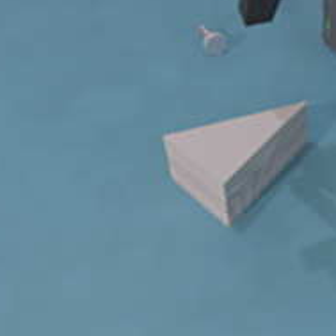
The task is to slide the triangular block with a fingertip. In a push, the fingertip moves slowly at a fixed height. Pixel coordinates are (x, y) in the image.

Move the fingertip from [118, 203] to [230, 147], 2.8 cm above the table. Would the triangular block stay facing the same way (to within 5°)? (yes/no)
yes
